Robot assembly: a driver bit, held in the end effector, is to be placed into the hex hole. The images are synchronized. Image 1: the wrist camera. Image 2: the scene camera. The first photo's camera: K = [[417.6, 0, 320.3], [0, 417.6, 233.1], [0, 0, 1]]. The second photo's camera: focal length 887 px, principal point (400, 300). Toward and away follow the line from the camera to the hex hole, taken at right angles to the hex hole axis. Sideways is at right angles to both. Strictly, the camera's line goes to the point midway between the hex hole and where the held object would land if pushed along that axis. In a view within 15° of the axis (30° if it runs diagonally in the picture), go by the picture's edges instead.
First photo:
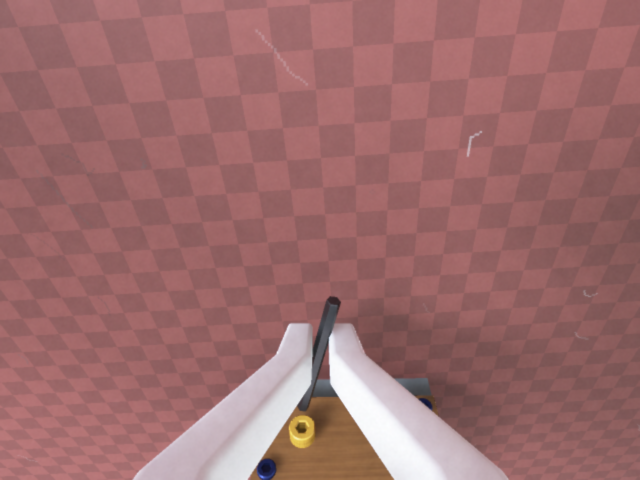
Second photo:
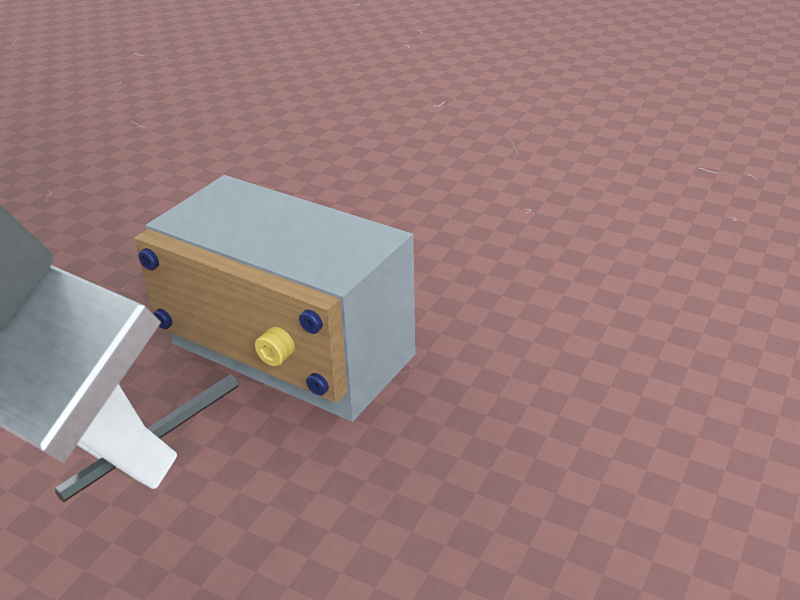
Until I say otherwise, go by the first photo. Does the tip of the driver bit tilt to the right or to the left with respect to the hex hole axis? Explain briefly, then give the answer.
Tip at (302, 406)
50 mm back along its center line: (331, 308)
If it were straight, that would be at (298, 308)
The difference has a component of 33.7 px to the right
At about 3.58 px/mm, that's 33.7 / 3.58 = 9.4 mm
Its rear end leans asin(9.4 / 50) = 11° that way, so its tip points to the left
So: left

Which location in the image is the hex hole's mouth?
(302, 426)

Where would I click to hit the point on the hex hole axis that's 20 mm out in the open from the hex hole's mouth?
(300, 396)

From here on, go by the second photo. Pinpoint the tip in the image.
(234, 380)

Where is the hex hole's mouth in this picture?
(267, 352)

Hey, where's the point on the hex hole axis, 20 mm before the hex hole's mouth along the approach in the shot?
(220, 394)

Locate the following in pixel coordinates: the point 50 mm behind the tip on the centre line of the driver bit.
(70, 488)

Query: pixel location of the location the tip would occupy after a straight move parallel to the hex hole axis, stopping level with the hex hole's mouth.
(266, 352)

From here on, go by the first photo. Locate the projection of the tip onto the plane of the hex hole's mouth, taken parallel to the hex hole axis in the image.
(303, 426)

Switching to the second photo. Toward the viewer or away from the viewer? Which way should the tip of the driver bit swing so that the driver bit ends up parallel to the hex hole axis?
away

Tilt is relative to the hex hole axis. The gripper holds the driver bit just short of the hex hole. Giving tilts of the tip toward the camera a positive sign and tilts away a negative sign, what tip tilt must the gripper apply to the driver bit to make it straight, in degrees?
-8°
